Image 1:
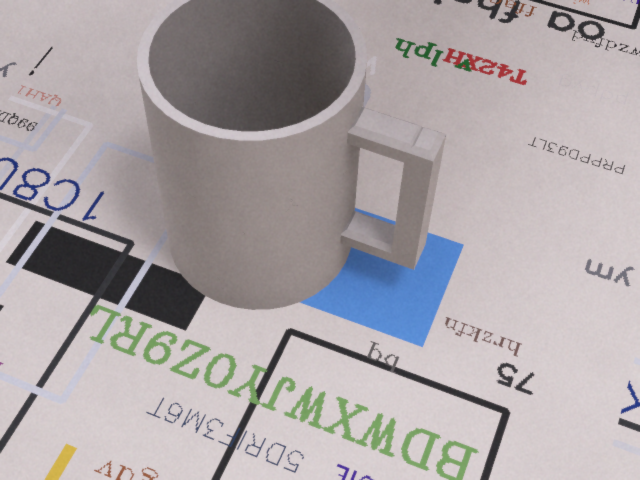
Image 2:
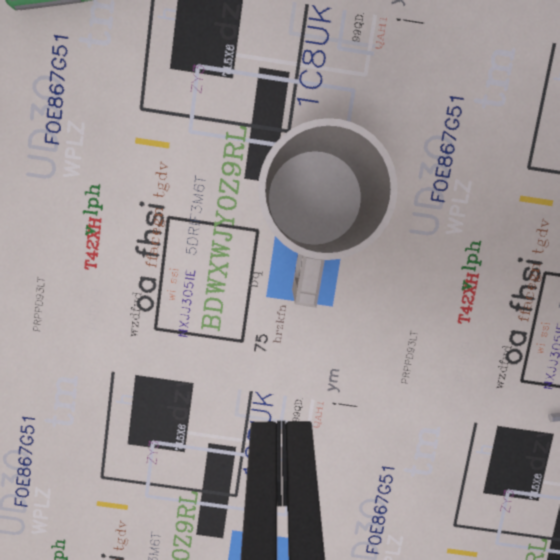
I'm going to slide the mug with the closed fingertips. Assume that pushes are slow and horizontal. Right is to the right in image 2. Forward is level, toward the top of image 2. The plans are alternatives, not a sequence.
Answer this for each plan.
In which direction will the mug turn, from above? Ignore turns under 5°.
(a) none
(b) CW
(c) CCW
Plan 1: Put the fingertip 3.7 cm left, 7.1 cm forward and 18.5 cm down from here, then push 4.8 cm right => a
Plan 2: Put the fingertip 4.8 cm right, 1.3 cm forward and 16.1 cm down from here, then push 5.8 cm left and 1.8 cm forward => b
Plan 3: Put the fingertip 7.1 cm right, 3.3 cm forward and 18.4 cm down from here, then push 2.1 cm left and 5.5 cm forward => c
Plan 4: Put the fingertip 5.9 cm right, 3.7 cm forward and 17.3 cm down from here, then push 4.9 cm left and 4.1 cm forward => b
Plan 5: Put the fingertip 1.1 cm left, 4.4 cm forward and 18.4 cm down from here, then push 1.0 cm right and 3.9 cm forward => b
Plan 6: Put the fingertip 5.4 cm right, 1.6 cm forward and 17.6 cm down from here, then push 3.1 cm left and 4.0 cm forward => b
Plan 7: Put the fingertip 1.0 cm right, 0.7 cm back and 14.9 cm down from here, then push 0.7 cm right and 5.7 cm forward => a
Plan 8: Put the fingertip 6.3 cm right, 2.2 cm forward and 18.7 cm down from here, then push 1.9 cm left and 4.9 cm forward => c
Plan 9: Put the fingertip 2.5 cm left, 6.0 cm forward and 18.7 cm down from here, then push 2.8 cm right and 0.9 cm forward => a
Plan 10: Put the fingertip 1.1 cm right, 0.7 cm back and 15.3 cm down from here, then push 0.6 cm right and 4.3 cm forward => a
